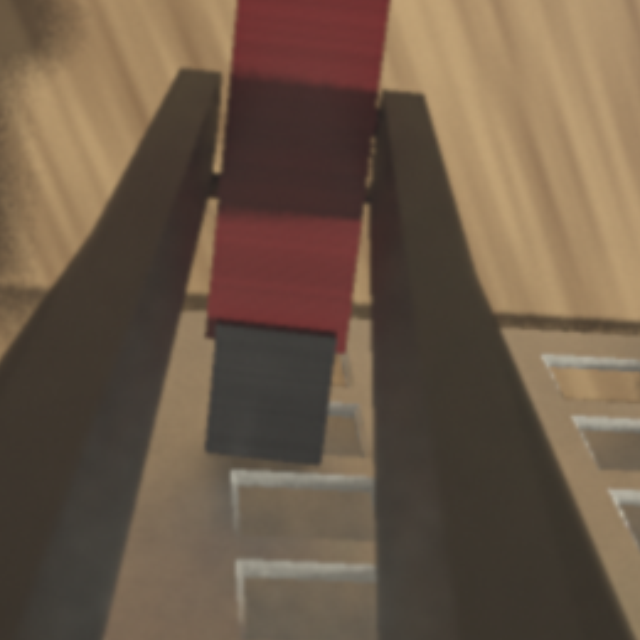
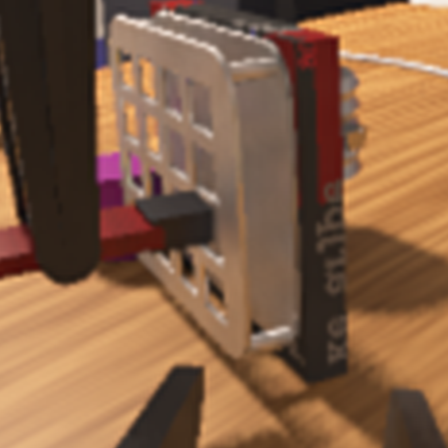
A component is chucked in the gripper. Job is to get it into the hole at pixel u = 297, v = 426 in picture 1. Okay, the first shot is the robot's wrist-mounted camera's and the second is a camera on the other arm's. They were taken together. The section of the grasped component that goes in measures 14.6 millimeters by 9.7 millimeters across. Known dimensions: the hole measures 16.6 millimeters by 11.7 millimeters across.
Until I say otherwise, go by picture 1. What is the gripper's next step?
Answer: Roll the component 6.2° counterclockwise, as seen from its tail end. Shift the component 4.0 mm right and 7.8 mm away from the camera. Then push it straight in.

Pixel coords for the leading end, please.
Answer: (264, 439)

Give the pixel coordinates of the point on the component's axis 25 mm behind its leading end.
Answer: (284, 258)

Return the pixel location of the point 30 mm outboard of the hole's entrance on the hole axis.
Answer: (321, 215)

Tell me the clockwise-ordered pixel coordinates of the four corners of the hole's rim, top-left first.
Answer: (233, 400), (354, 406), (365, 454), (236, 447)

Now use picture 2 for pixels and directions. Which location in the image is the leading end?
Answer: (205, 215)

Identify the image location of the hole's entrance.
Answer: (208, 234)

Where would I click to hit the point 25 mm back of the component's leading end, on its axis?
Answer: (115, 231)

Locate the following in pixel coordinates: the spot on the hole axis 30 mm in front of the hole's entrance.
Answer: (103, 255)

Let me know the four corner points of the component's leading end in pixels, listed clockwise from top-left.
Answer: (196, 190), (214, 209), (215, 241), (196, 221)

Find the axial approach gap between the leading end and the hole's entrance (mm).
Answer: 2.2

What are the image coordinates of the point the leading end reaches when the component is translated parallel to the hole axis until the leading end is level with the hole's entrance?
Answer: (213, 214)

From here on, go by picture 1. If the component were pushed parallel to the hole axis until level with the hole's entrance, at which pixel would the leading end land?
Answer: (263, 454)
